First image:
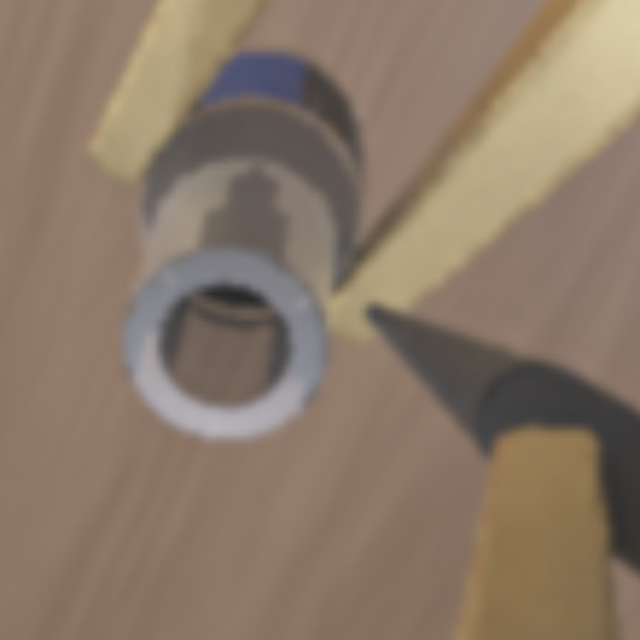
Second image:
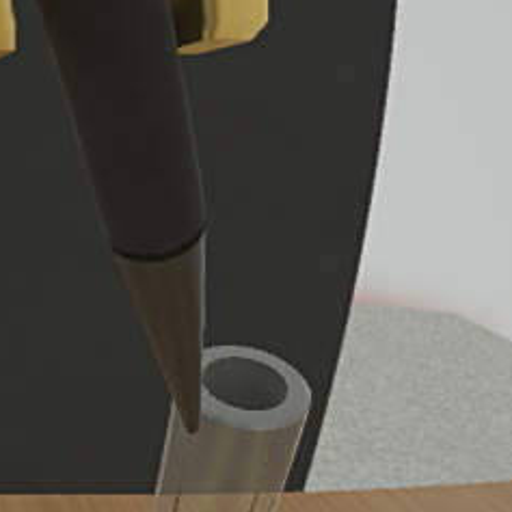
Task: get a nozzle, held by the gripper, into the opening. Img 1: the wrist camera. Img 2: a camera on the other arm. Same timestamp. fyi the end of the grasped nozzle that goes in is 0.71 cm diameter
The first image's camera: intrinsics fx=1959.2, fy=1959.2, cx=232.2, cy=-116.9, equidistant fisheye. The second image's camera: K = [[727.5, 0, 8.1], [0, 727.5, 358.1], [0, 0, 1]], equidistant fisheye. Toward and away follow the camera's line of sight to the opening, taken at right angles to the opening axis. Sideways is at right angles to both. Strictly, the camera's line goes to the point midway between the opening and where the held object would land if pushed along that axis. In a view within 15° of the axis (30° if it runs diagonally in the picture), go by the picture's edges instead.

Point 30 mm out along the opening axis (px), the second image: (298, 107)
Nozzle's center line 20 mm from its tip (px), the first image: (494, 393)
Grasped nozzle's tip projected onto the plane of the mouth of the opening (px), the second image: (191, 430)
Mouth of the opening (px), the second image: (245, 382)
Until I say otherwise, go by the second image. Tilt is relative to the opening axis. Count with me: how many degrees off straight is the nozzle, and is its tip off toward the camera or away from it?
18 degrees, away from the camera.
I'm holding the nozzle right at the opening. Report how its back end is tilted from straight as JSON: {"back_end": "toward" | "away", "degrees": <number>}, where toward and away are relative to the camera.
{"back_end": "toward", "degrees": 18}
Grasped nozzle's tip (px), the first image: (372, 311)
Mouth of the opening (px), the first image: (225, 346)
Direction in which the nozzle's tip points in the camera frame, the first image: [-0.31, -0.06, 0.95]
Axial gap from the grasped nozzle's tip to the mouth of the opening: 0 mm
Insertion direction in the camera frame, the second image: [0.00, 0.82, 0.57]
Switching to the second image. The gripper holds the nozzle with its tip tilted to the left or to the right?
The tip is tilted to the right.
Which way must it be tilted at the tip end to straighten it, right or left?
left
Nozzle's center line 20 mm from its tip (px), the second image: (165, 277)
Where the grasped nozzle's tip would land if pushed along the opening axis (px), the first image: (372, 310)
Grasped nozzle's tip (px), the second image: (192, 427)
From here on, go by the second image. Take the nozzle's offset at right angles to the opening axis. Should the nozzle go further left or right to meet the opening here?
right
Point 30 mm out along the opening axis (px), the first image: (192, 519)
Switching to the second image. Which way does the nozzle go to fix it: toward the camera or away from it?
Away from the camera, 10 mm.
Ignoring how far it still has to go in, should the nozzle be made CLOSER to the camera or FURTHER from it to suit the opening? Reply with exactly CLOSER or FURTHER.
FURTHER
